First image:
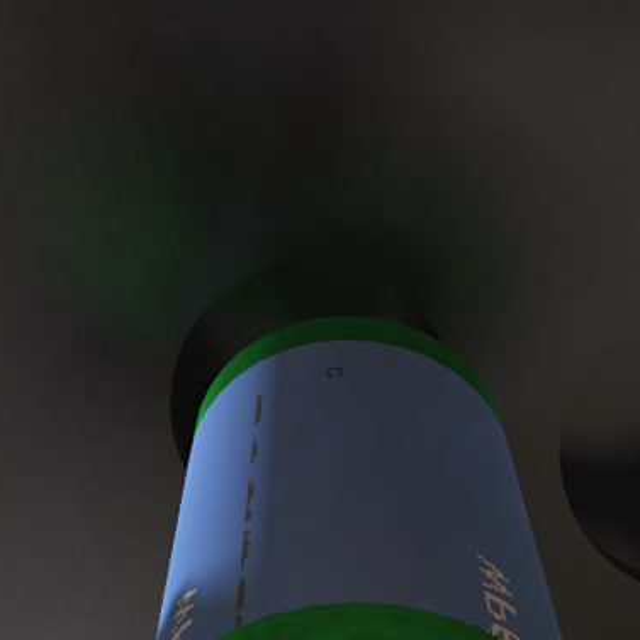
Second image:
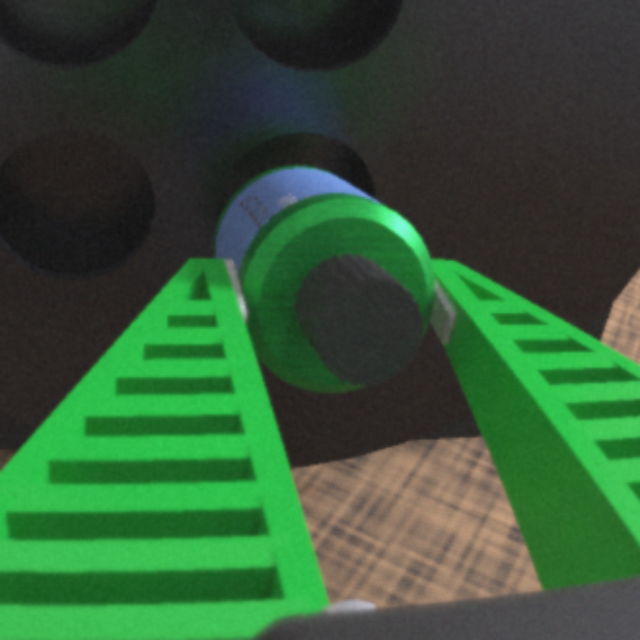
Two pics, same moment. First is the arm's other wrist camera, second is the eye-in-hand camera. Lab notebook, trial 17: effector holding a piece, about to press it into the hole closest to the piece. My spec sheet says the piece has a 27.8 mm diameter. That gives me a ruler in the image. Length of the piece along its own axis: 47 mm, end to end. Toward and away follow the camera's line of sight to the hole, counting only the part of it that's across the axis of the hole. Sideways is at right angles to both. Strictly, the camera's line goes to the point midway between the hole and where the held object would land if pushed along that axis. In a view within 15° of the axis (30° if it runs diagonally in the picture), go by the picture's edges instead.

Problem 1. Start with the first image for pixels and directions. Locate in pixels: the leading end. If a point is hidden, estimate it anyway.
(347, 433)

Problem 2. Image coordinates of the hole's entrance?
(312, 404)

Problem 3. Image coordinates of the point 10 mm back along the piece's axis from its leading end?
(351, 527)

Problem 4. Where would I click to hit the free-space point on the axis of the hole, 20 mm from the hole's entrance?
(320, 528)

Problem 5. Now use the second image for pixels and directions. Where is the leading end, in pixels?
(291, 243)

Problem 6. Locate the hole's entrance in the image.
(297, 208)

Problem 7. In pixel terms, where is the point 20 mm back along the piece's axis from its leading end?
(319, 274)

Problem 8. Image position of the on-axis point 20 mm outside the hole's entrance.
(321, 262)

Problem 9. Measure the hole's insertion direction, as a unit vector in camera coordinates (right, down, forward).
[-0.04, -0.55, 0.83]

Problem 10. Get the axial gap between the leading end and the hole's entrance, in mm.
9.3

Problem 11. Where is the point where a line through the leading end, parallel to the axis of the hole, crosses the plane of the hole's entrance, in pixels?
(282, 219)

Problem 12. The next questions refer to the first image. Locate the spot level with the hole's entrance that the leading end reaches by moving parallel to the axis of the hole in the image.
(341, 385)

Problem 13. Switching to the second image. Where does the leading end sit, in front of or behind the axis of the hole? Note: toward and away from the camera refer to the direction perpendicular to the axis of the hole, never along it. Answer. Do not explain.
Behind

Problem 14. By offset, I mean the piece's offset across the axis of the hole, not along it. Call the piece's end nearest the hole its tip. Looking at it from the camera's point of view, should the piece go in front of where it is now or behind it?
front

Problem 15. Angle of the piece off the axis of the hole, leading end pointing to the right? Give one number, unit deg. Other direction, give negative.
-7

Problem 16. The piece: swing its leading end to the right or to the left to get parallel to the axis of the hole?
Right

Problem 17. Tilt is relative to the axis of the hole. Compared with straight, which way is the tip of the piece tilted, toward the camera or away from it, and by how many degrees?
Away from the camera, 13°

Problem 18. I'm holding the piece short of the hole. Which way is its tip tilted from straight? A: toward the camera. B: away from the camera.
B

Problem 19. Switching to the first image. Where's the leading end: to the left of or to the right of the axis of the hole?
Right

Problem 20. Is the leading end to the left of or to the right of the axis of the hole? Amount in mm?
3.1 mm right
